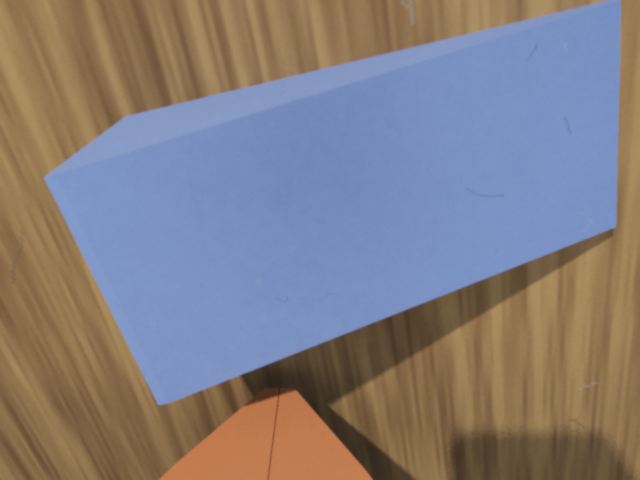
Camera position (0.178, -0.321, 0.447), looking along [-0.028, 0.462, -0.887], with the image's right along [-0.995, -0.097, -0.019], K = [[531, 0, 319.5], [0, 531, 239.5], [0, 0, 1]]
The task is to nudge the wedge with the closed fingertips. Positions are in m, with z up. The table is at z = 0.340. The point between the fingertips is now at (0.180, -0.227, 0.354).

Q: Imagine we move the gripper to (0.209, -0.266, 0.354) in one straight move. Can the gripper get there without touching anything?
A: No

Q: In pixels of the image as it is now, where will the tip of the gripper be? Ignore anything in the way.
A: (149, 254)

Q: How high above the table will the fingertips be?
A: 0.014 m

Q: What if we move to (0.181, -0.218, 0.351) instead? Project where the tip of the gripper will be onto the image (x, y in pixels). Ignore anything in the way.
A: (277, 422)

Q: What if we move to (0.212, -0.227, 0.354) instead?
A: (144, 395)

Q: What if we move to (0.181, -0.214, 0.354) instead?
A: (273, 446)

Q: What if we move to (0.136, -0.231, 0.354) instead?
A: (468, 410)
